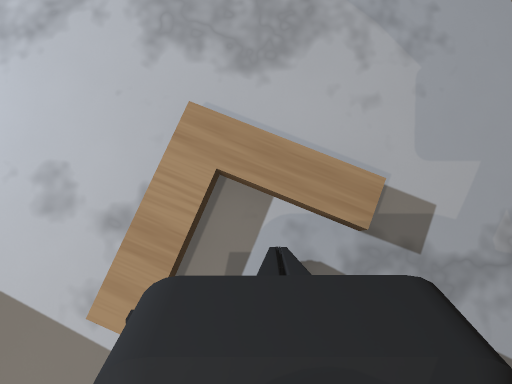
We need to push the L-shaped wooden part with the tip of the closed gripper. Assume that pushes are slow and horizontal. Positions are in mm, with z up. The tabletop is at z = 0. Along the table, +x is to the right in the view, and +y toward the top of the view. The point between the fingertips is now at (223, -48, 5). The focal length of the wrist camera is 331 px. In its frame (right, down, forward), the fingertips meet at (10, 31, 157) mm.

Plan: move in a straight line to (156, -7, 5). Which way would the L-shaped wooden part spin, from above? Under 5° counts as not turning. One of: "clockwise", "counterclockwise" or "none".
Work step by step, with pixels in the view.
The push goes from (277, 257) to (141, 174).
In the view, it goes mostly left.
The center of mass is at (222, 199).
The push's line passes below the center of mass.
Pushing left, below the center of mass, turns it clockwise.
Answer: clockwise
